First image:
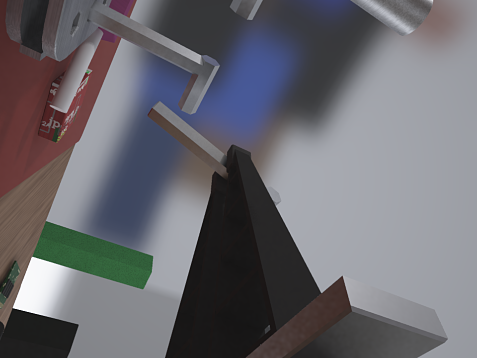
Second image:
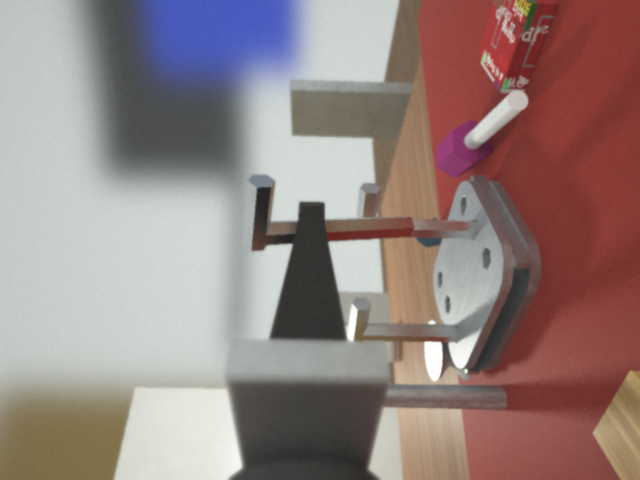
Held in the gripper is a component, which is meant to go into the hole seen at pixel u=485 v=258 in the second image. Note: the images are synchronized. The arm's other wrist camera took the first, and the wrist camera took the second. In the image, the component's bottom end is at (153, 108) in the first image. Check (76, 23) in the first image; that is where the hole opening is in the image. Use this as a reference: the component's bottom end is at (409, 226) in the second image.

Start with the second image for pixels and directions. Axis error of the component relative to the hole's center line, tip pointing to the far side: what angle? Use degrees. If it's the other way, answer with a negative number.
18.1
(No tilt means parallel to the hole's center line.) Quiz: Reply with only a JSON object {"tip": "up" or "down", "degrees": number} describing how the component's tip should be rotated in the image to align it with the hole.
{"tip": "down", "degrees": 4.4}
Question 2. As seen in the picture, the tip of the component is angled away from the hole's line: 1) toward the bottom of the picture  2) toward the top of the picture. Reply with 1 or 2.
2
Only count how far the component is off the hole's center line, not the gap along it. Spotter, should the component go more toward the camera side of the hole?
No
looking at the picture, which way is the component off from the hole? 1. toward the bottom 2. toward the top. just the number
2
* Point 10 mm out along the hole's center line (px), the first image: (102, 36)
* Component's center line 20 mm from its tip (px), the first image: (189, 137)
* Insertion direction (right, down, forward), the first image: [-0.88, -0.37, -0.30]
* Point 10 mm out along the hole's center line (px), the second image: (464, 257)
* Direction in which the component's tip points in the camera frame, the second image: [0.94, -0.05, 0.33]
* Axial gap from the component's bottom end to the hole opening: 38.4 mm
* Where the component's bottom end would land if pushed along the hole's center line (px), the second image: (499, 228)
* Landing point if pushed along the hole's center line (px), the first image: (63, 67)
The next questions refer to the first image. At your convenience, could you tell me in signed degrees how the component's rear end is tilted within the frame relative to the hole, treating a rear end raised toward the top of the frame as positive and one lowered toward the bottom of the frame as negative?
-14.5°
